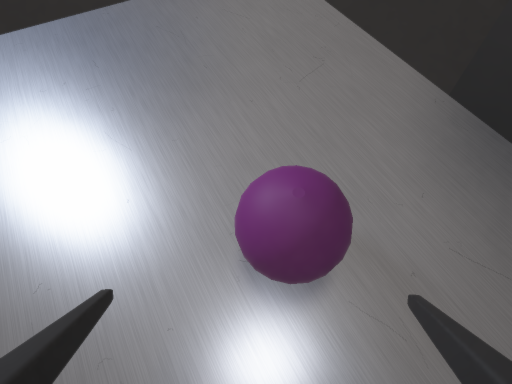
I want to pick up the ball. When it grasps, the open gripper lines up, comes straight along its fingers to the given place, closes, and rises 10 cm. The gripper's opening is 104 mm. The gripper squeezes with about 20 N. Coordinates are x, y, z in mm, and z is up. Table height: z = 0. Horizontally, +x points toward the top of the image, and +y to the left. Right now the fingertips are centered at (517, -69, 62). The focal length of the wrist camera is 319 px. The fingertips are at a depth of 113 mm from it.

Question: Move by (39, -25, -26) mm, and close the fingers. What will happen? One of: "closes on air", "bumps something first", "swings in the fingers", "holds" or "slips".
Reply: holds
